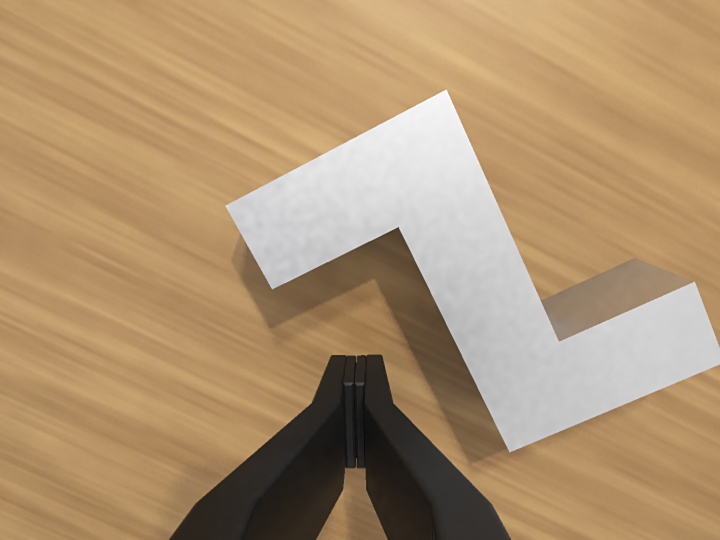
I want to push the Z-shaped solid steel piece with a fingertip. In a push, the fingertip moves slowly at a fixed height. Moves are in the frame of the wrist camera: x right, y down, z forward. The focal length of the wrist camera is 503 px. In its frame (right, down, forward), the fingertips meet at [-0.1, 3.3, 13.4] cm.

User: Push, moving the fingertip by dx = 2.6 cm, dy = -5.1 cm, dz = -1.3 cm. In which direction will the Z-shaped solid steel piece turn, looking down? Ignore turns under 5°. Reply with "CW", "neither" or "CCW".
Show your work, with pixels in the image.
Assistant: The push goes from [357, 393] to [466, 193].
In the image, it goes mostly up.
The center of mass is at [469, 272]. Projected to the push's height, it's at [466, 268].
The push's line passes left of the center of mass.
Pushing up, left of the center of mass, turns it clockwise.
Answer: CW

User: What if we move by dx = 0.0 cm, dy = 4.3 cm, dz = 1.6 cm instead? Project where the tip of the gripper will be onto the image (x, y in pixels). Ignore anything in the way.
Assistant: [356, 522]

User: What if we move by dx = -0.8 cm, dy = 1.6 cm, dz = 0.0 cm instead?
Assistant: [326, 454]
